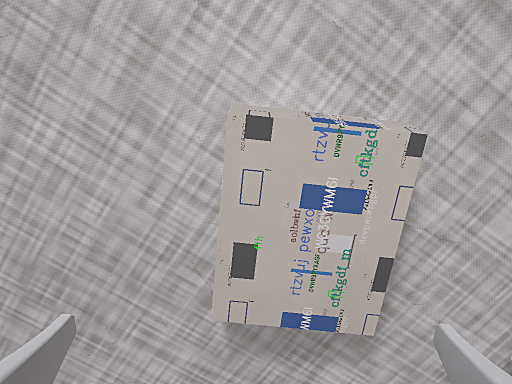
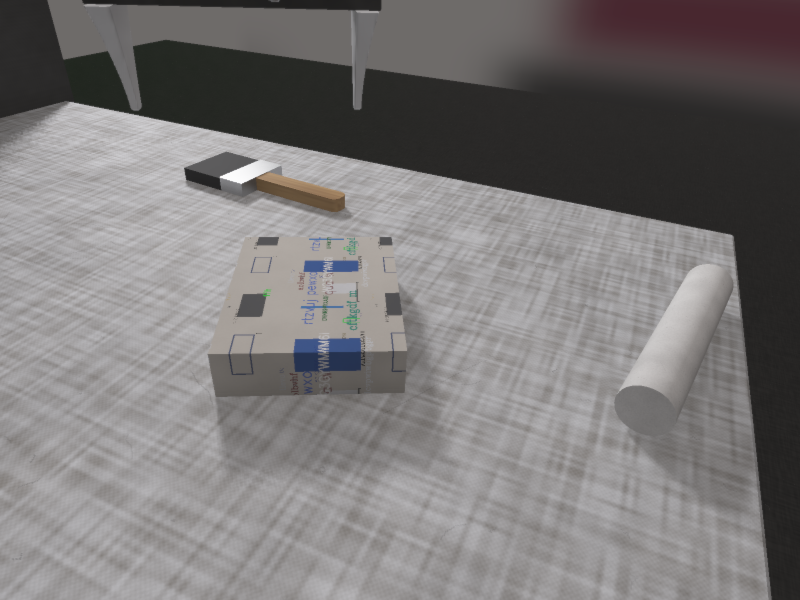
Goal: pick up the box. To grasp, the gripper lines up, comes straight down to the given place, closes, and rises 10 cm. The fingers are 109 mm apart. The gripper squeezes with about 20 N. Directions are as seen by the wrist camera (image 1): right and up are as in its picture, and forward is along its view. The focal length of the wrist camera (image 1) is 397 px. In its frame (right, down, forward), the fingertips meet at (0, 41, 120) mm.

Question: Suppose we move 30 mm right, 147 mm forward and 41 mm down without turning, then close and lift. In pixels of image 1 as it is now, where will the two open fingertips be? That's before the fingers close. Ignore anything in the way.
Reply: (219, 312) and (381, 317)

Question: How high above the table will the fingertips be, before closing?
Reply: 7 mm

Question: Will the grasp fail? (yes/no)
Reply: yes

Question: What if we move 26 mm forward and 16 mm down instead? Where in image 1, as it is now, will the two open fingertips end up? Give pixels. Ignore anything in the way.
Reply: (107, 342) and (402, 350)

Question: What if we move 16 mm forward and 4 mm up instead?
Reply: (97, 296) and (413, 304)

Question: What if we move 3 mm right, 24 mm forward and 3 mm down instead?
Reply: (114, 308) and (413, 316)
